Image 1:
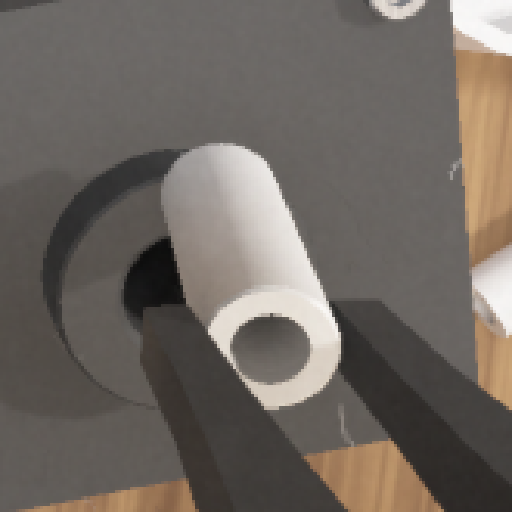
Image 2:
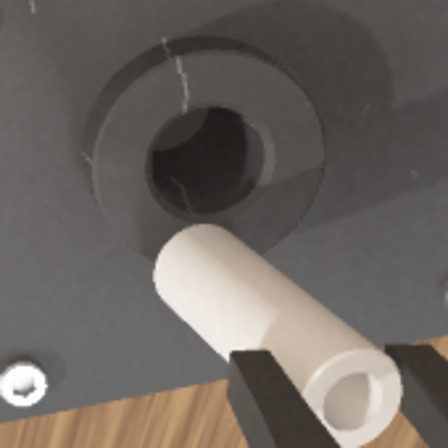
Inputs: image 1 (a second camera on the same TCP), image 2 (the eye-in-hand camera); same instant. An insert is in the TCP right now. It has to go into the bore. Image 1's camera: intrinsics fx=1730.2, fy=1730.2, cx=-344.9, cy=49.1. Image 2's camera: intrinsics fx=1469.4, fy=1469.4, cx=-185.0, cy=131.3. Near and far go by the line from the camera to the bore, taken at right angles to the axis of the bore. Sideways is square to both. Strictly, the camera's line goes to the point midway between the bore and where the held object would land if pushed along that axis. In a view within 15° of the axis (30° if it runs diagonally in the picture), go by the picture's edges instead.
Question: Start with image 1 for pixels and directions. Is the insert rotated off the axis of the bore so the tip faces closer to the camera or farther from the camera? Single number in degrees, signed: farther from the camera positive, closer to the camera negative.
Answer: 7

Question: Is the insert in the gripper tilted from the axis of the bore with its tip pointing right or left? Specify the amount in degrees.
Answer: right, 9°

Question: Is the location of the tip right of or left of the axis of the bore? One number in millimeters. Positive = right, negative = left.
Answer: 8.0

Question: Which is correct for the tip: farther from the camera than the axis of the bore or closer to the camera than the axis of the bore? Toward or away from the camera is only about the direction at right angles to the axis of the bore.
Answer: closer
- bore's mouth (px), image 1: (189, 295)
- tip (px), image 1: (219, 195)
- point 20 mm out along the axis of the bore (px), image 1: (260, 396)
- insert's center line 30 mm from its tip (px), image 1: (267, 340)
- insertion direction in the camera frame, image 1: [-0.02, -0.31, 0.95]
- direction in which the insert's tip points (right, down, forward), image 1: [0.18, -0.30, 0.94]
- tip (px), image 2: (198, 268)
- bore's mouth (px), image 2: (210, 163)
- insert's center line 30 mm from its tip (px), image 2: (343, 394)
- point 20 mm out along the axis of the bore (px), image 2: (265, 230)
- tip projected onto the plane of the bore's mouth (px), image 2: (192, 259)
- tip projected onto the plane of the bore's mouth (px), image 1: (211, 186)

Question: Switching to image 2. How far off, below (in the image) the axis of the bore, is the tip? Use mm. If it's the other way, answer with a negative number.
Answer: 11.6
